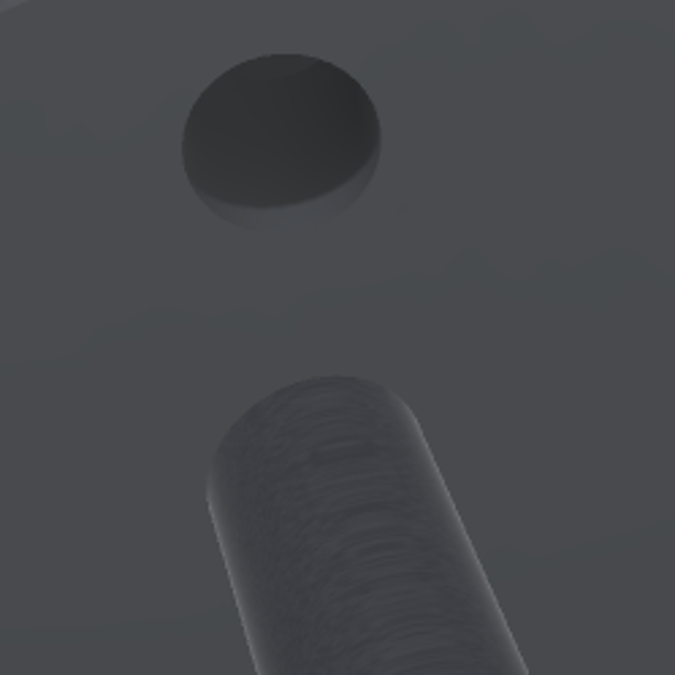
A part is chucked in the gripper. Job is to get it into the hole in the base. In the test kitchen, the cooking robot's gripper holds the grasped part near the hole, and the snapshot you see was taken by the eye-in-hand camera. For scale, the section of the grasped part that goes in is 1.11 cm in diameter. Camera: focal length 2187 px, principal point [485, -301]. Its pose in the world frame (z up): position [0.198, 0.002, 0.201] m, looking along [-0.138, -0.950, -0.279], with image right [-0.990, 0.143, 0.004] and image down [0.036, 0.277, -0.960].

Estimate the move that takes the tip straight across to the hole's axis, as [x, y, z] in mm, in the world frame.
[0.1, 0.0, 3.1]
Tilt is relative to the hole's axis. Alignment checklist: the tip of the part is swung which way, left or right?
left
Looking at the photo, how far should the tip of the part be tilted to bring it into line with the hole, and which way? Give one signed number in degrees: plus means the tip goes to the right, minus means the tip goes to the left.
9°
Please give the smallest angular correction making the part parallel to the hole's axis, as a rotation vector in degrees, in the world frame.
[4, 0, -10]
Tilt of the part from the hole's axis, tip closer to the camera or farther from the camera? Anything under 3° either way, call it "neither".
Closer
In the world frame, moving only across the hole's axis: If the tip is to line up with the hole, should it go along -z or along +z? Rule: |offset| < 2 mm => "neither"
+z
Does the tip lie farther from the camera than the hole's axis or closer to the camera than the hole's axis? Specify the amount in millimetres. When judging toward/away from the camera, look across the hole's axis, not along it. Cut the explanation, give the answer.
3 mm farther
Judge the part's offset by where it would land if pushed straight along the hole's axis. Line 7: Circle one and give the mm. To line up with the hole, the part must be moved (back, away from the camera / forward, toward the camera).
Forward, toward the camera, 3 mm
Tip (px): [316, 470]
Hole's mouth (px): [282, 144]
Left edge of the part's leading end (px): [207, 499]
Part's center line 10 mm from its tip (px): [367, 610]
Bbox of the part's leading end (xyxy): [207, 376, 421, 561]
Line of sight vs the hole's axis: 28°
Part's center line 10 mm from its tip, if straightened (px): [331, 604]
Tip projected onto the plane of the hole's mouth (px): [284, 189]
